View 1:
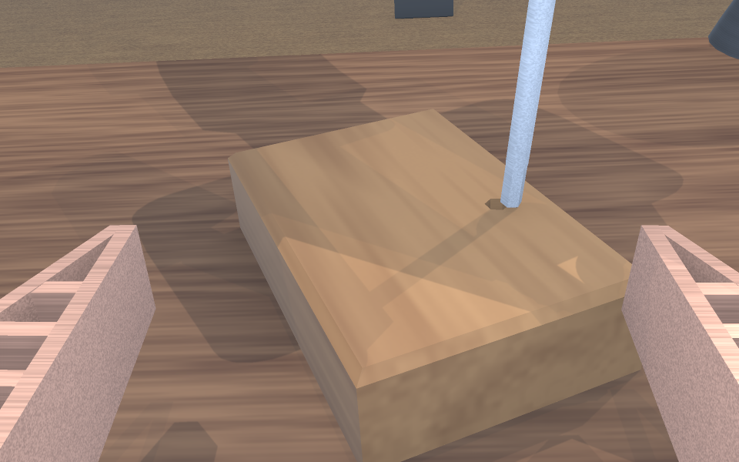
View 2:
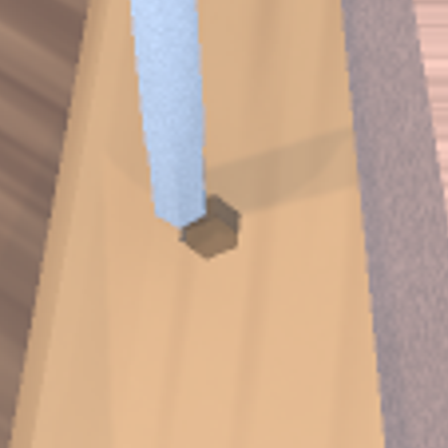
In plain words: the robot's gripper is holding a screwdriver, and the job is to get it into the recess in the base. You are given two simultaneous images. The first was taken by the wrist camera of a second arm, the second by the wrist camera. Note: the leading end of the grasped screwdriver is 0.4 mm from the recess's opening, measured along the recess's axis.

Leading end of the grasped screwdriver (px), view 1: (510, 202)
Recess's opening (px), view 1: (496, 204)
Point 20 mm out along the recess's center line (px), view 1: (501, 115)
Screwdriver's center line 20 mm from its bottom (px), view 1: (523, 119)
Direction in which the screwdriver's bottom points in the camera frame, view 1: [0.00, 0.77, 0.64]
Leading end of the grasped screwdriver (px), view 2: (180, 202)
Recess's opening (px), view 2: (210, 226)
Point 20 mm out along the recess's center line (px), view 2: (197, 125)
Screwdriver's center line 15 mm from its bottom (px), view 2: (171, 102)
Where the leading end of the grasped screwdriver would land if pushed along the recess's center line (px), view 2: (180, 204)
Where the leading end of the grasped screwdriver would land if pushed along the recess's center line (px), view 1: (510, 204)

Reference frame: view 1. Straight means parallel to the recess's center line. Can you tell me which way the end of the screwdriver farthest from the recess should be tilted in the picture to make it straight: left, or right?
Left

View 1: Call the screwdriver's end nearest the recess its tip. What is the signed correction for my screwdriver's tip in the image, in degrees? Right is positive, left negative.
4°

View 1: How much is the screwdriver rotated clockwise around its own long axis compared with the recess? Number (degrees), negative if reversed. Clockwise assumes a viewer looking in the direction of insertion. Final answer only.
-9

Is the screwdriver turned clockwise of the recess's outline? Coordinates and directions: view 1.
No.

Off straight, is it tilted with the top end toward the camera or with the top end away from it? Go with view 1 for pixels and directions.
Top toward
